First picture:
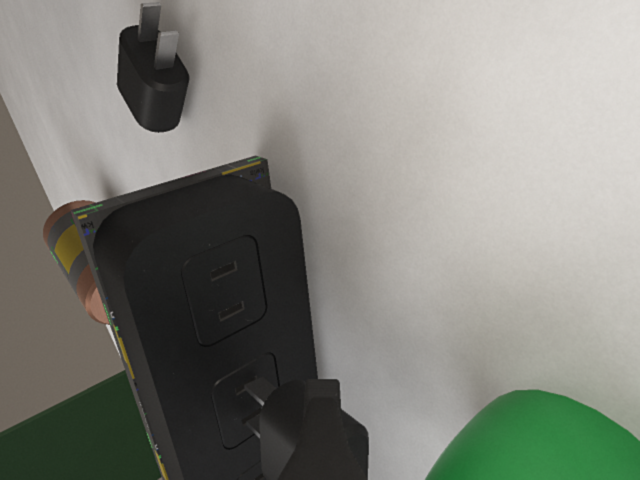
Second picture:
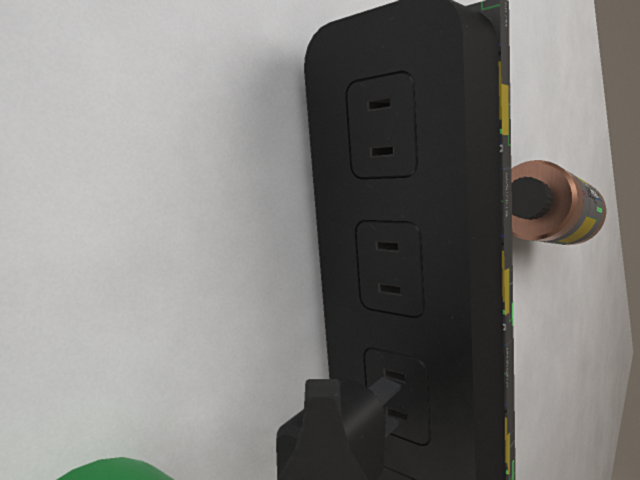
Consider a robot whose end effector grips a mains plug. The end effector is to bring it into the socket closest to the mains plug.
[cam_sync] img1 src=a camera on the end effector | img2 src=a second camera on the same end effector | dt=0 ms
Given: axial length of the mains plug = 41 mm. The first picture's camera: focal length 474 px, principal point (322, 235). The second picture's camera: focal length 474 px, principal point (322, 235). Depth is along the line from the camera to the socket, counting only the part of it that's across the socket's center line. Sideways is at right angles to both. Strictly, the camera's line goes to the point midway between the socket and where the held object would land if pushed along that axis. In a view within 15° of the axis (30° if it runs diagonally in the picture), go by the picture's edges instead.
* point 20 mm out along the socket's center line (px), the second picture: (356, 427)
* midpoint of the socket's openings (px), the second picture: (395, 395)

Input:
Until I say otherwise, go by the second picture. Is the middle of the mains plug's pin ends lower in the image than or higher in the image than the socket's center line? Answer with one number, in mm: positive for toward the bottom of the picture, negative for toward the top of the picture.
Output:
0

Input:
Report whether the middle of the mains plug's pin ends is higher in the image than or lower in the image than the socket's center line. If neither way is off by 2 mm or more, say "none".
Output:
none
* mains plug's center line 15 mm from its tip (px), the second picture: (362, 426)
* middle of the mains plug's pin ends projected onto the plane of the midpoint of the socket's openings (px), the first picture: (251, 397)
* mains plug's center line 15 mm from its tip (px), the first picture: (282, 426)
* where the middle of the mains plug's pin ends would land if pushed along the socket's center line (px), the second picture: (393, 398)

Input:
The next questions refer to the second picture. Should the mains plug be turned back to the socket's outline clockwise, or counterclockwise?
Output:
counterclockwise

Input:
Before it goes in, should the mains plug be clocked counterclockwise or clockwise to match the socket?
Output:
counterclockwise
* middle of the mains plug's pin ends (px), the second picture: (391, 400)
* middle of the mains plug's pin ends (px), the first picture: (253, 400)
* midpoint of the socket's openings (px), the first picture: (249, 401)
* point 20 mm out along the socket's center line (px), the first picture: (289, 440)

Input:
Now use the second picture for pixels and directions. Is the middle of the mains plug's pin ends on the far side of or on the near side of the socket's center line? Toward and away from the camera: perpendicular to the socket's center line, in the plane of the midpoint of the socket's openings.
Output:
far side

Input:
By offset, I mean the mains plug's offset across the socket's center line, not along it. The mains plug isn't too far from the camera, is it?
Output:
Yes, it is.

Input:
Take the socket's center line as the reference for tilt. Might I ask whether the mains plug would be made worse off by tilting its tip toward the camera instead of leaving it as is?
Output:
Yes

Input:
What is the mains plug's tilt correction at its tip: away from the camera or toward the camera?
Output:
The tip needs 2° away from the camera.

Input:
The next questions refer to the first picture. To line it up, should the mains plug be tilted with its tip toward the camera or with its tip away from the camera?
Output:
Tilt it 3° with its tip toward the camera.

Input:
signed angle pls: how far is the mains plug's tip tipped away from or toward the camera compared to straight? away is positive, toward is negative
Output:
+3°
